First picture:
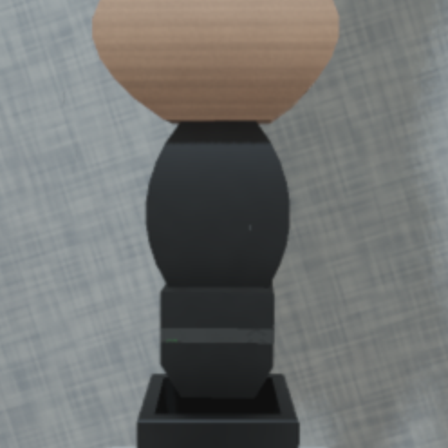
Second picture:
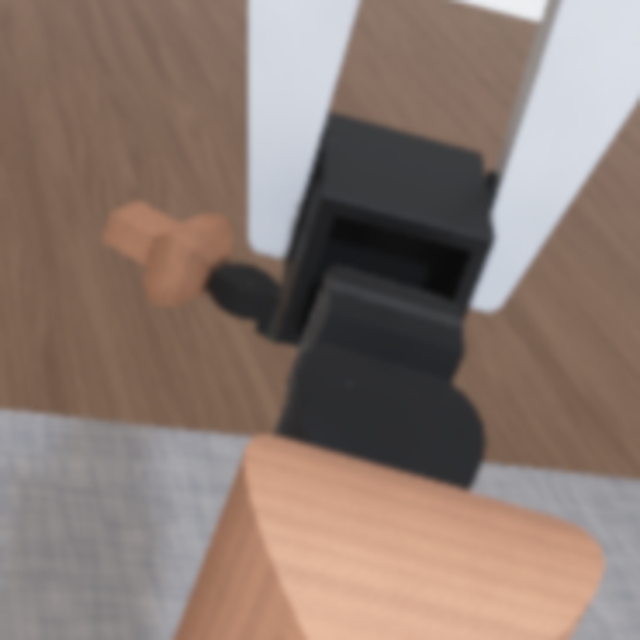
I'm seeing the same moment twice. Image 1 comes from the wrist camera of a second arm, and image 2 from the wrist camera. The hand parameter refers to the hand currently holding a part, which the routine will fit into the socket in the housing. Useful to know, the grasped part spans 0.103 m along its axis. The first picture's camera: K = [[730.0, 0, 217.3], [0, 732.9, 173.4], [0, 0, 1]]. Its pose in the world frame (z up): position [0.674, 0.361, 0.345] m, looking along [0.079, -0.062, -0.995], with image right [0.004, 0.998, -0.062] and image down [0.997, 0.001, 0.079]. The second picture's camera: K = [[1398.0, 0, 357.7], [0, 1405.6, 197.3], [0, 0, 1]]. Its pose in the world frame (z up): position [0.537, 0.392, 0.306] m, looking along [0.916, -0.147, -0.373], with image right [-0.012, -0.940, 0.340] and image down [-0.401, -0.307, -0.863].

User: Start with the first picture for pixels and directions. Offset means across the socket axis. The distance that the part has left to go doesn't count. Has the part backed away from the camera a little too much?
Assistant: Yes
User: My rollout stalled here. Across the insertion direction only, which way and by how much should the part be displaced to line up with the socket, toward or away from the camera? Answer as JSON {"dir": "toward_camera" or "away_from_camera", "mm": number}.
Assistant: {"dir": "toward_camera", "mm": 4.3}
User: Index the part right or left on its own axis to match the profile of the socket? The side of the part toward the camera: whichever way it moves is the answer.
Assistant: right
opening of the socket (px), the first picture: (217, 394)
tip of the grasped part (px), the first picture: (219, 386)
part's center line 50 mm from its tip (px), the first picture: (219, 120)
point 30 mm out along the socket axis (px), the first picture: (217, 229)
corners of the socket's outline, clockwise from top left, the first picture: (163, 377), (272, 377), (281, 414), (154, 414)
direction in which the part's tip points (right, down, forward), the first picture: [0.00, 1.00, 0.02]
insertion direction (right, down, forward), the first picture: [0.00, 1.00, 0.02]
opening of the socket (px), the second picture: (383, 292)
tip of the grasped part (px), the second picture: (373, 316)
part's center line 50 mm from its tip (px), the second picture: (373, 536)
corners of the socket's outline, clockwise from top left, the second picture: (334, 214), (473, 250), (429, 367), (296, 333)
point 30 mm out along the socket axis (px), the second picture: (384, 410)
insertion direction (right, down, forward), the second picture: [0.01, -0.45, 0.89]
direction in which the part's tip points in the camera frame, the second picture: [0.01, -0.45, 0.89]
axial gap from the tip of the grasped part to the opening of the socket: 0.2 mm
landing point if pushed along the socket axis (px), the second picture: (373, 315)
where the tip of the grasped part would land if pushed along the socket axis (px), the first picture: (219, 387)
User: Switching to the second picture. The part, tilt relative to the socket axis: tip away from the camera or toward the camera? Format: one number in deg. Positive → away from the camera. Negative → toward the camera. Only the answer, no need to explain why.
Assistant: 0
